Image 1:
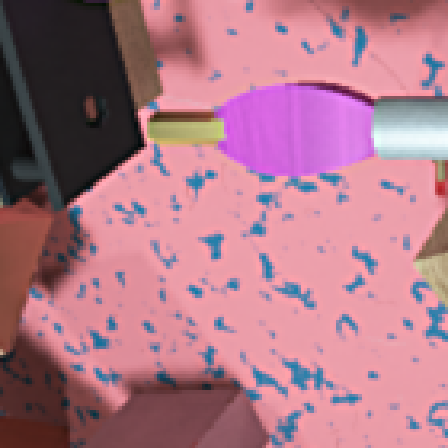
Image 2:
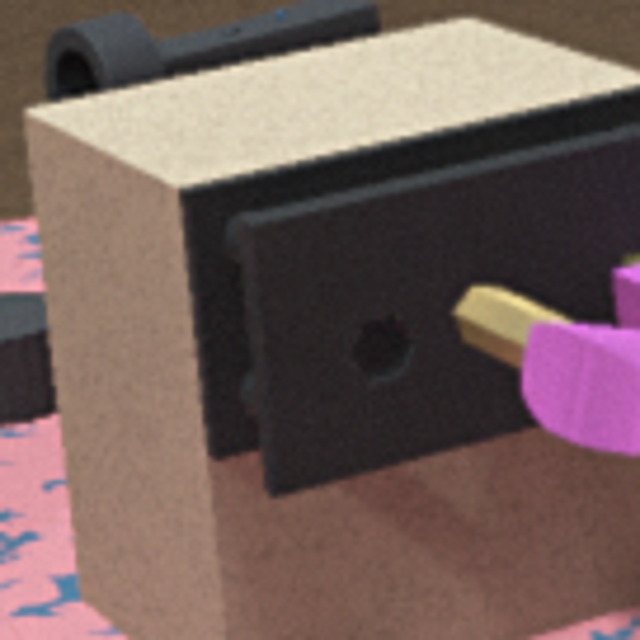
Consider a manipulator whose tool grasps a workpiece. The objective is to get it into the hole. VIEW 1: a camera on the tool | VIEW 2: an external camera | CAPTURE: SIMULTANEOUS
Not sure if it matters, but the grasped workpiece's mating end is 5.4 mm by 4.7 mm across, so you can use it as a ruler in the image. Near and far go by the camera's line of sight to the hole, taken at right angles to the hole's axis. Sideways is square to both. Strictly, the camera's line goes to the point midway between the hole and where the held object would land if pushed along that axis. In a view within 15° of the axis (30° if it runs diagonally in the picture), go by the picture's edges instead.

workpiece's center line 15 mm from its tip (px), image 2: x=568, y=356
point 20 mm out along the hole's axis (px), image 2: x=489, y=405
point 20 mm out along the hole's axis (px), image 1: x=186, y=110

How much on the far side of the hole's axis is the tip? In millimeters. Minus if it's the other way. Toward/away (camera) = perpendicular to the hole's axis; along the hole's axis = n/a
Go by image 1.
-7.4

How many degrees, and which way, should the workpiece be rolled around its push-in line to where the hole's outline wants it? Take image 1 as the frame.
18° counterclockwise.

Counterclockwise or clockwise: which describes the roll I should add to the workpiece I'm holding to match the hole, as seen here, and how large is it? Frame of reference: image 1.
Counterclockwise, 18°.
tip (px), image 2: x=480, y=313
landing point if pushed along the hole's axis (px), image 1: x=66, y=128
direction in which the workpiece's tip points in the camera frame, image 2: [-0.46, -0.11, 0.88]
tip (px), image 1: x=155, y=128
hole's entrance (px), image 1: x=95, y=111
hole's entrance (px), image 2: x=384, y=348
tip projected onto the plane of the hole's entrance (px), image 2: x=378, y=264

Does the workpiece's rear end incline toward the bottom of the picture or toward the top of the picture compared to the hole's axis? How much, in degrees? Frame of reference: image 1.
0 degrees

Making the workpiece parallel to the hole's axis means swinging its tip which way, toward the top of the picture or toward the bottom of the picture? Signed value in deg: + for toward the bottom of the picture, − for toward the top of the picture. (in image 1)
0
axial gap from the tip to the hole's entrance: 19.3 mm
